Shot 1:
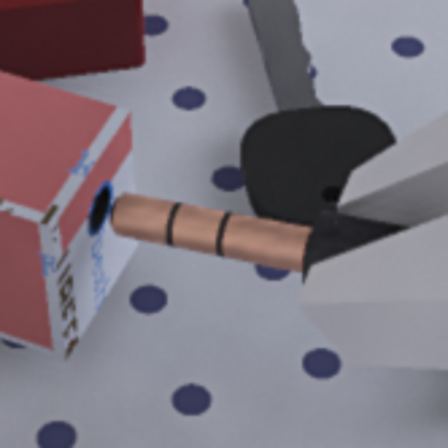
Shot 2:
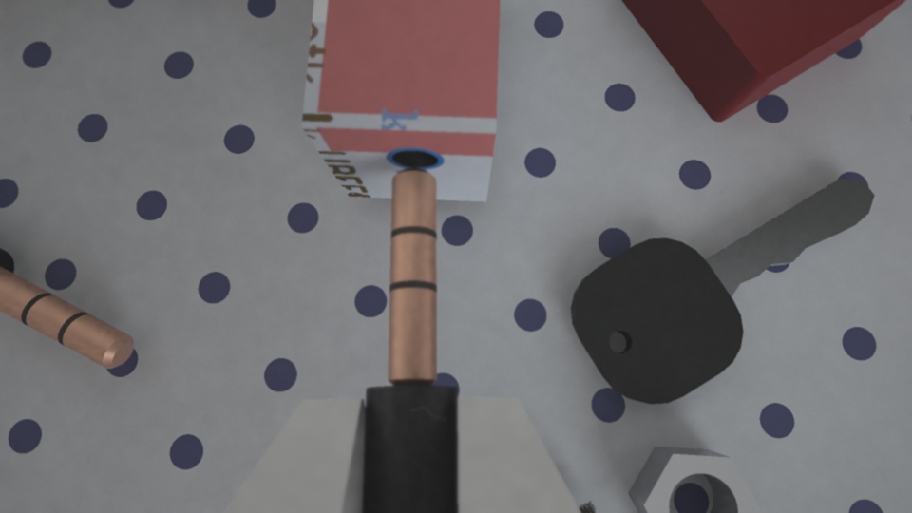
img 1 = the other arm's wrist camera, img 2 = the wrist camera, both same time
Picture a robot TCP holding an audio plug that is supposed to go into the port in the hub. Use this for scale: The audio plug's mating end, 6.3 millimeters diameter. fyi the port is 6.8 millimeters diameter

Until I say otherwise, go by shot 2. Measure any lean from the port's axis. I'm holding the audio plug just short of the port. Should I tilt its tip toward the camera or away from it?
Toward the camera.
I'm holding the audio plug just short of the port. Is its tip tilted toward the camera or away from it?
Away from the camera.
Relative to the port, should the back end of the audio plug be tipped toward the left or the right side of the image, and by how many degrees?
Toward the left side, 3 degrees
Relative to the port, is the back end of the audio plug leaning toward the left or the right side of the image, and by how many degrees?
Toward the right side, 3 degrees
